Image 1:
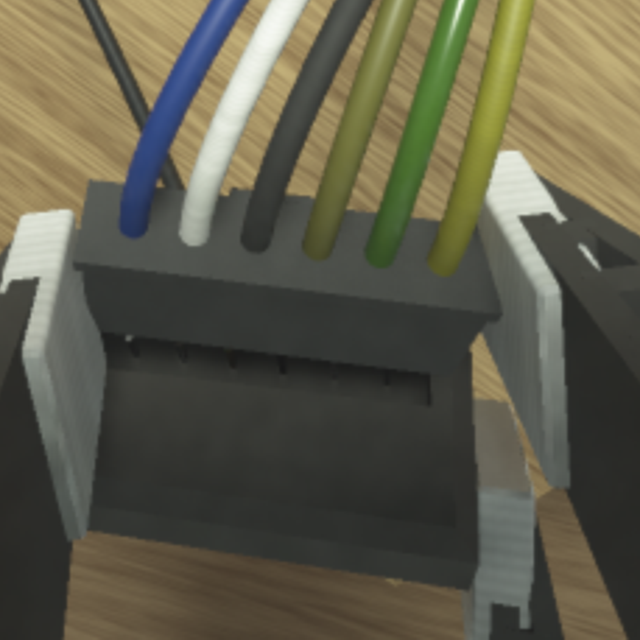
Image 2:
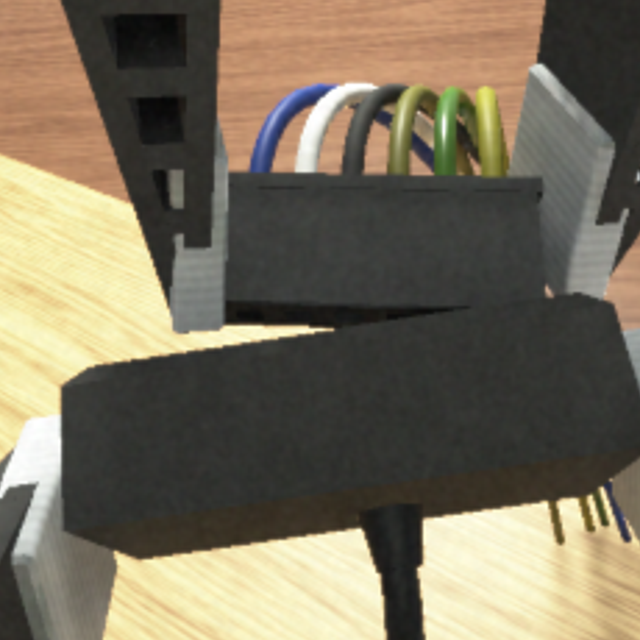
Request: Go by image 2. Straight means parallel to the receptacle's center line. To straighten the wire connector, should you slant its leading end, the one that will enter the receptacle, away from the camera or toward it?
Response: away

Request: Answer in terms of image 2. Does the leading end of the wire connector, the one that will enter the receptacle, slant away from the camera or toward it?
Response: toward

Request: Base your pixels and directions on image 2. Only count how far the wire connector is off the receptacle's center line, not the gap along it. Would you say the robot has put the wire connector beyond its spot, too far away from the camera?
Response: Yes

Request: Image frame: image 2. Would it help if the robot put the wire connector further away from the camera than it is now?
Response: No

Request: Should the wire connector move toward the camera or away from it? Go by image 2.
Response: toward

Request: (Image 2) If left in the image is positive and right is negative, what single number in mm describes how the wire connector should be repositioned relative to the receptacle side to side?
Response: +2.1 mm

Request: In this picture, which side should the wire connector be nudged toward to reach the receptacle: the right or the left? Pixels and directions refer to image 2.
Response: It should be nudged toward the left.

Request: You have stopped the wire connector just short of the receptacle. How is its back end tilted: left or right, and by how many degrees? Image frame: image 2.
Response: Right, 9.8°
